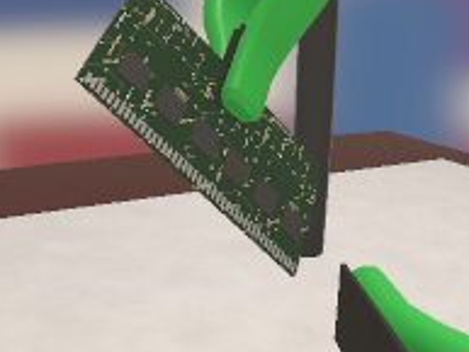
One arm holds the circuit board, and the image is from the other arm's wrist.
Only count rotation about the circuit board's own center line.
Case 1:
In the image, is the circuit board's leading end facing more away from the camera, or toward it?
toward
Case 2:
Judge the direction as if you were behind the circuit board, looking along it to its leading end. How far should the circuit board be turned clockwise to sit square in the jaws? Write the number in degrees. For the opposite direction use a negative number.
3
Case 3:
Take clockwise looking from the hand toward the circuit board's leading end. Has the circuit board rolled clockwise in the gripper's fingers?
no
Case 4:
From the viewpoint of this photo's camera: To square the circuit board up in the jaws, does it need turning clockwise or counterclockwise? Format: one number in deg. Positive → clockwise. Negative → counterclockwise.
-3
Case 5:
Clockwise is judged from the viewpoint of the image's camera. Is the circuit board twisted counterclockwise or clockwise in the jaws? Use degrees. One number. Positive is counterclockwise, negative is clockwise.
-3
